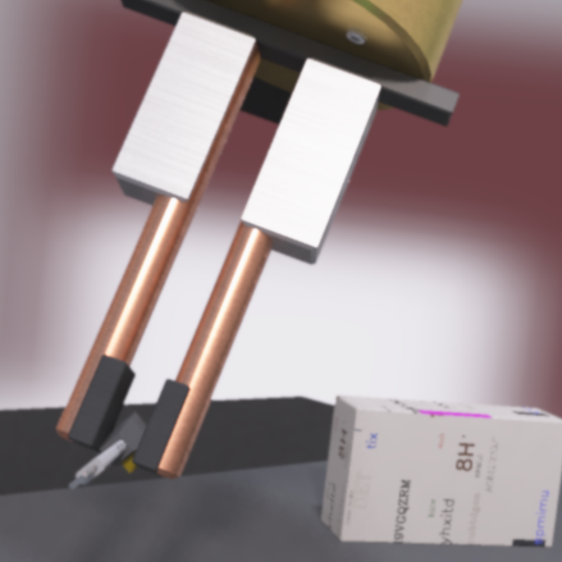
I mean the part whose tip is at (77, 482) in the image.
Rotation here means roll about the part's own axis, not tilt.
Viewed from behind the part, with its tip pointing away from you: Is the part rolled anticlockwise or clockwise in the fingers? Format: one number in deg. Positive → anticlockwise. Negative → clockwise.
30.5
